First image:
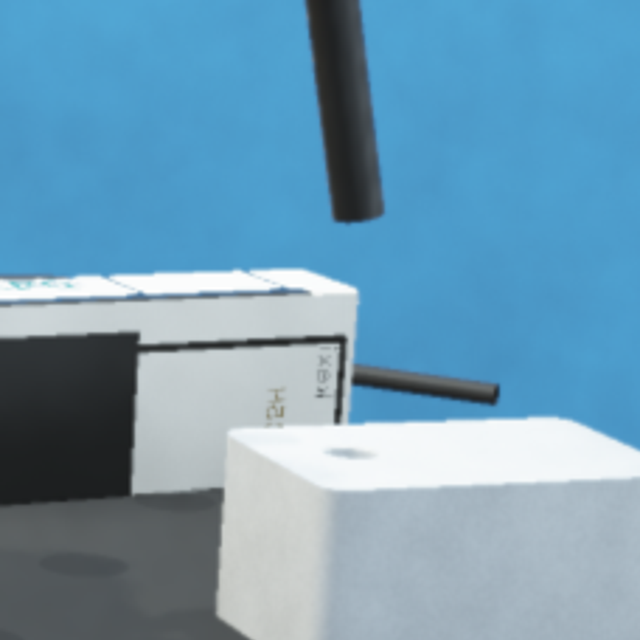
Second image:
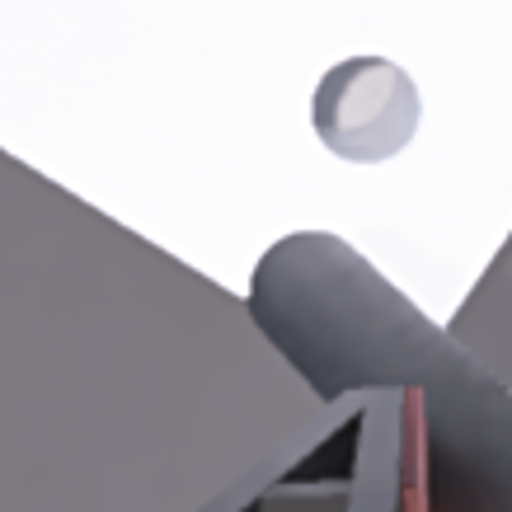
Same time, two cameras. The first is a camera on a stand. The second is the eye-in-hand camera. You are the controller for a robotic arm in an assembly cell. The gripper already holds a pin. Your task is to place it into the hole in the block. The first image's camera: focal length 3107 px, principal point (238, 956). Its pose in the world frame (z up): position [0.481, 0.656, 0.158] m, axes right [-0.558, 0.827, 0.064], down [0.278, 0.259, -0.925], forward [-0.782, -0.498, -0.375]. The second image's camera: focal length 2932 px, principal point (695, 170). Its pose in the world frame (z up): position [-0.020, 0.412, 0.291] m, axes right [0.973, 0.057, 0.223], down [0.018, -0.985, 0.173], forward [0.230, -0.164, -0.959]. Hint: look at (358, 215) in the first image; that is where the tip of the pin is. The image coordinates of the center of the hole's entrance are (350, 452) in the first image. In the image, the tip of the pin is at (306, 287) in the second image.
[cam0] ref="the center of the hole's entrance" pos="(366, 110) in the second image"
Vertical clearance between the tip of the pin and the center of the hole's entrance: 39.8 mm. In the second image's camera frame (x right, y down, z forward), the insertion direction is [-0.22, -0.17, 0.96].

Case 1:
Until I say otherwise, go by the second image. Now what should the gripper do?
Tilt the pin's rear end 12 deg left and 7 deg up in the image, pivoting on its leading end. Shift the pin 9 mm right and 7 mm up in the image. Then push it straight in.
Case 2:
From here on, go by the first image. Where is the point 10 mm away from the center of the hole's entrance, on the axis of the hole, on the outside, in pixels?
(355, 396)
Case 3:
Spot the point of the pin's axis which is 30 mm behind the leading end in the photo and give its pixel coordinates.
(337, 44)
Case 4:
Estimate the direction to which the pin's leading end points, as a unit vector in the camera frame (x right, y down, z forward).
[0.14, 0.87, 0.48]
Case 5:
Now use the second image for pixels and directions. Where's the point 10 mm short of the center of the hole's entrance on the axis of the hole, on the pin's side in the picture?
(379, 128)
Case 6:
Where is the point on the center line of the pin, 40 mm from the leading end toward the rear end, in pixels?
(496, 479)
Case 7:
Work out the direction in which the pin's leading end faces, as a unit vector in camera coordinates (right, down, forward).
[-0.42, -0.27, 0.87]
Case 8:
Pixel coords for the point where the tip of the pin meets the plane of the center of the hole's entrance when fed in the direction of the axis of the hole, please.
(263, 192)
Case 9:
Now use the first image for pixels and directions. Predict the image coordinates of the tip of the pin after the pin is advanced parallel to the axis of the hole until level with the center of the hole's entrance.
(341, 437)
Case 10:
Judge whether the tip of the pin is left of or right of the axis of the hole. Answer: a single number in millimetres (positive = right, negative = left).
-2
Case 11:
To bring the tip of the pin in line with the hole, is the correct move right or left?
right
